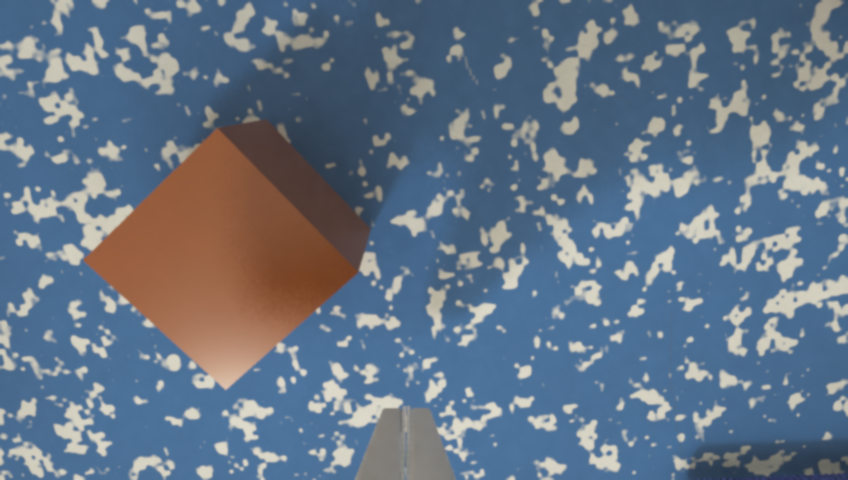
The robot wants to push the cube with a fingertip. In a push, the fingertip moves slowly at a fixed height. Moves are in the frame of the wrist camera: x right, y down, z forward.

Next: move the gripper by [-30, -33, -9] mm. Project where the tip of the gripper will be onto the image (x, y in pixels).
[279, 294]

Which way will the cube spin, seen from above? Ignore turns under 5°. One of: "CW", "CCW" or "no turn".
no turn
